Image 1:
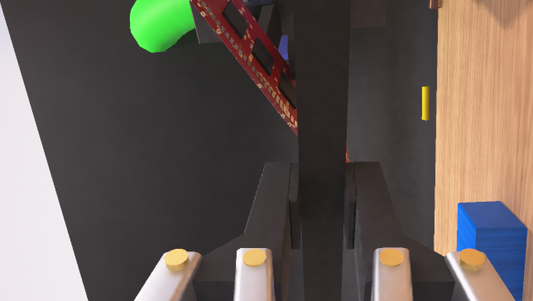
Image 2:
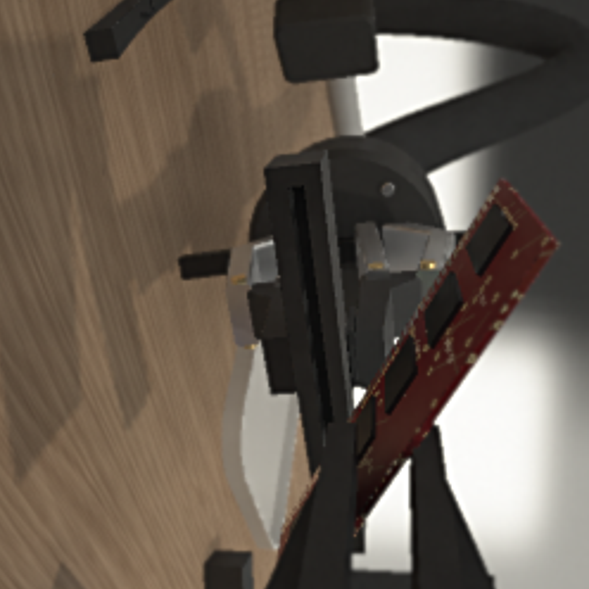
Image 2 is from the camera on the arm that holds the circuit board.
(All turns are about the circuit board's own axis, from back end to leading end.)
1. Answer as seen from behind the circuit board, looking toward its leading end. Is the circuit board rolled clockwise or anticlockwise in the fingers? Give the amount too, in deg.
clockwise, 28 deg
